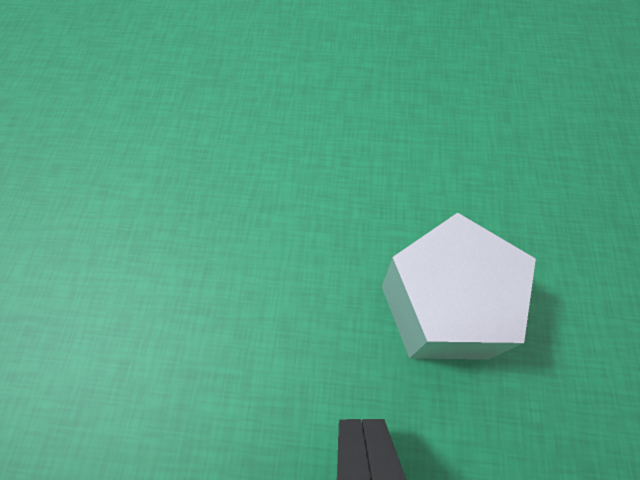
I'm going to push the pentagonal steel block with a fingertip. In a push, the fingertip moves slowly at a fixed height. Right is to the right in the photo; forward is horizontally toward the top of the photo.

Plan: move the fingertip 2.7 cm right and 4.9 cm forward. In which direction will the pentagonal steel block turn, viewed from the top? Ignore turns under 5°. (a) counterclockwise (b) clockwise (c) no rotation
b

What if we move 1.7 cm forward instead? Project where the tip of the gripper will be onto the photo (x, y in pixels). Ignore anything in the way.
(359, 372)
